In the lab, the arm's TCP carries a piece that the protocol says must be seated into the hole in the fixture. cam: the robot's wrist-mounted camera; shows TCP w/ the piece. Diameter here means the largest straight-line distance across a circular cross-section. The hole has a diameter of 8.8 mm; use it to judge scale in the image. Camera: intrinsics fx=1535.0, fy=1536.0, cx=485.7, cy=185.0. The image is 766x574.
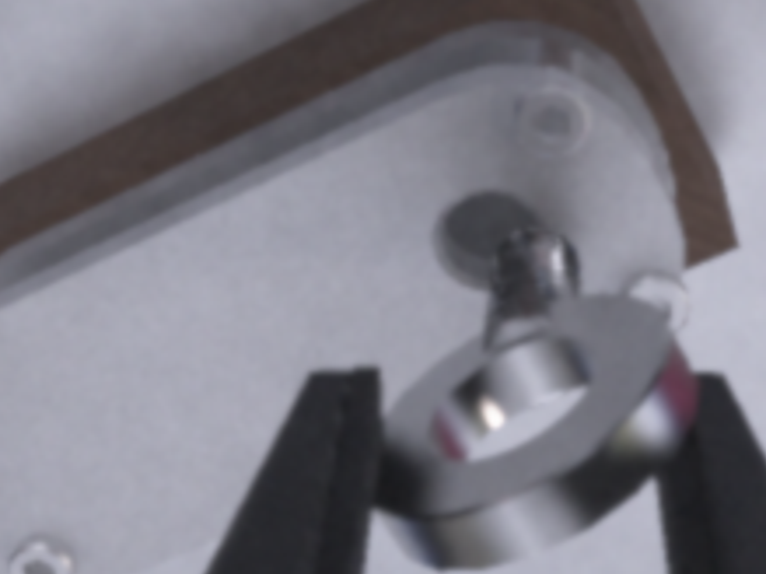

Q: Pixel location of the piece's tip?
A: (537, 265)
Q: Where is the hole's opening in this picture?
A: (490, 241)
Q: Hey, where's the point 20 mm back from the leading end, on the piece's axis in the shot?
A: (528, 387)
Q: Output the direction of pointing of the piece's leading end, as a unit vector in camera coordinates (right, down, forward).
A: [0.06, -0.41, 0.91]
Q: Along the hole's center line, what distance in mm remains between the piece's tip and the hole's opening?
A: 2.8 mm
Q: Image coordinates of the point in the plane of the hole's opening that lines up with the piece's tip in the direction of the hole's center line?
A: (537, 250)
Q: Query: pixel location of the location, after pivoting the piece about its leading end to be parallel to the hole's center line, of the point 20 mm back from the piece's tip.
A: (535, 392)
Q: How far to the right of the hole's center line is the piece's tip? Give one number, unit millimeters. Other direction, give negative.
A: 4.2
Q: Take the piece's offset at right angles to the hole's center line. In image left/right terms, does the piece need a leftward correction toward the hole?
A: Yes
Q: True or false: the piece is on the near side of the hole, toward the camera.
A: False
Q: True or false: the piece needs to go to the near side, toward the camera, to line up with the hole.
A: True
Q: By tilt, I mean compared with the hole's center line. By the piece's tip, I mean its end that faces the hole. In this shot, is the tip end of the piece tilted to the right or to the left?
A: It's tilted to the right.
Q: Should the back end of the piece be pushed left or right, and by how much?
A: Right, 2°
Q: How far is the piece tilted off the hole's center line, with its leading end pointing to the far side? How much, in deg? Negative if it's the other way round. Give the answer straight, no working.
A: 1
